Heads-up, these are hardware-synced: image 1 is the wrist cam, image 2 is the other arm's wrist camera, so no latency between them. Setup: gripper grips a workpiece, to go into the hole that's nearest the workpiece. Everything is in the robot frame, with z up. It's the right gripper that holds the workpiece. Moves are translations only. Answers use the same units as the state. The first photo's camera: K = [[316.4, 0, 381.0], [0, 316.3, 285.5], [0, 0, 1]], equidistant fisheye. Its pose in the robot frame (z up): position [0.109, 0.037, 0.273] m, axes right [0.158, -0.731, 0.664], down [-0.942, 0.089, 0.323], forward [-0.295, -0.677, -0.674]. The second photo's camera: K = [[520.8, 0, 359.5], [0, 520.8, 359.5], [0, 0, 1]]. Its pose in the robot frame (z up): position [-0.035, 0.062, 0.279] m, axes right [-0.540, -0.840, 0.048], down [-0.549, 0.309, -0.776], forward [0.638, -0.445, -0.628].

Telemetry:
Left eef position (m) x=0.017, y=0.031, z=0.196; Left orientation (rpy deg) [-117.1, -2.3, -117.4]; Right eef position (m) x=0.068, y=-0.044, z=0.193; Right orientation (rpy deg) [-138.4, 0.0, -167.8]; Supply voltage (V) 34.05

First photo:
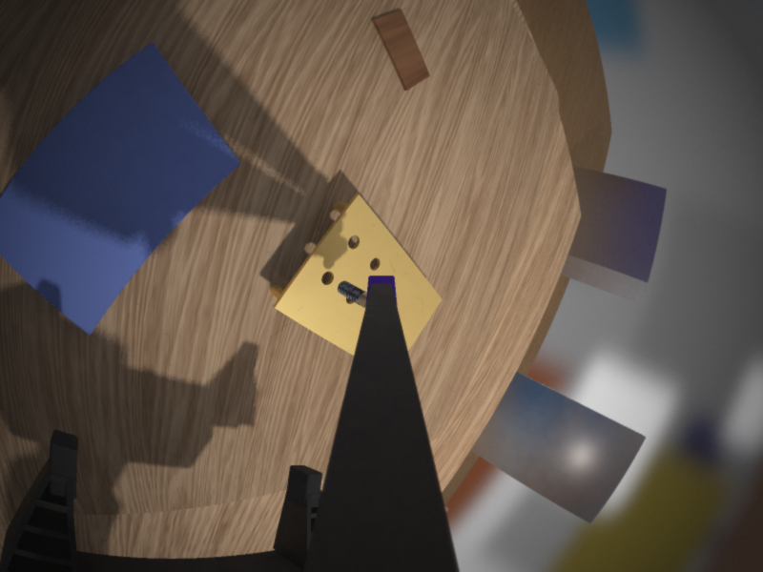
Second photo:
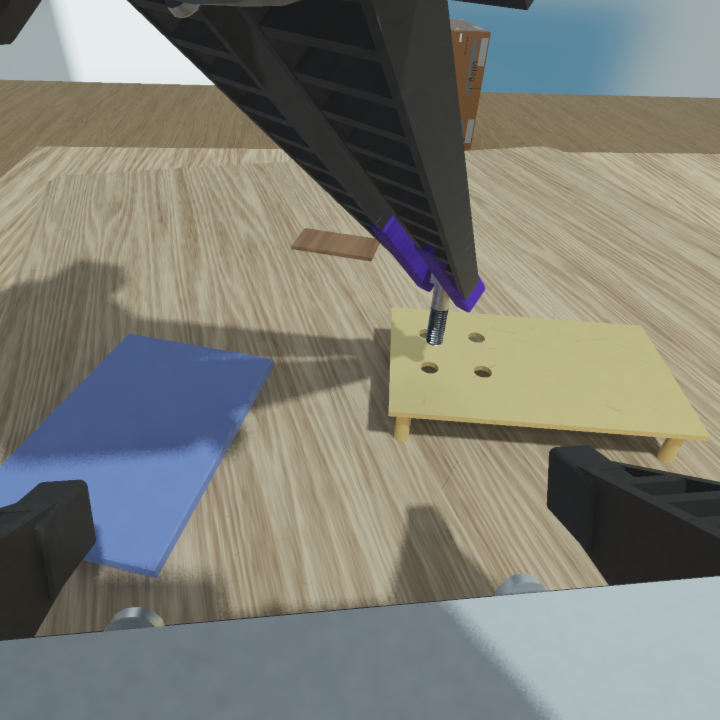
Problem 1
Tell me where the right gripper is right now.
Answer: x=0.068, y=-0.044, z=0.193

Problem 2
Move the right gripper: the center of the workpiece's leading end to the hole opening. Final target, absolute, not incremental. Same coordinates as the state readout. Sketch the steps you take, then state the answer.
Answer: Now at x=0.068, y=-0.044, z=0.193
Move by x=0.000, y=0.000, z=-0.012
x: 0.068 + 0.000 = 0.068
y: -0.044 + 0.000 = -0.044
z: 0.193 - 0.012 = 0.181
Answer: x=0.068, y=-0.044, z=0.181
